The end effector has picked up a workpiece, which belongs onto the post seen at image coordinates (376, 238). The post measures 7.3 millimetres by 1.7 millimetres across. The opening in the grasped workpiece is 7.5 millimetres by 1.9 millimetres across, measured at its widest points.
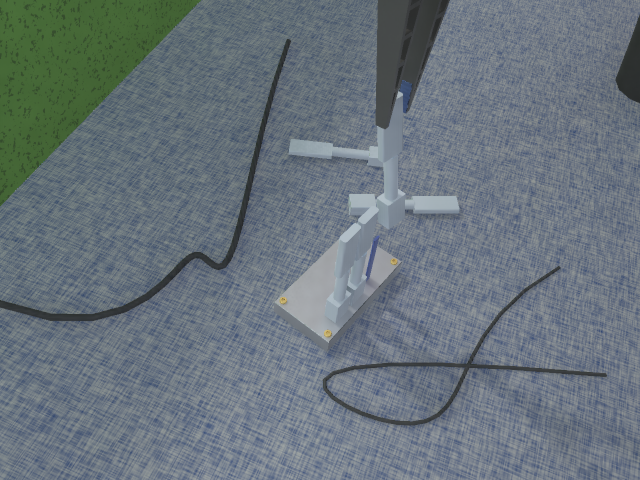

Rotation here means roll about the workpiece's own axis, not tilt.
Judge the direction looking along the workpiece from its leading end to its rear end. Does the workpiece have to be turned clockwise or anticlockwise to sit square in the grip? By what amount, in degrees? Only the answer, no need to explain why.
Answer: Clockwise, 13 degrees
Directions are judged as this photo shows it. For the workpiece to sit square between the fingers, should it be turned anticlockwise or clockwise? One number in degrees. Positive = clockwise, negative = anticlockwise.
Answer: -13
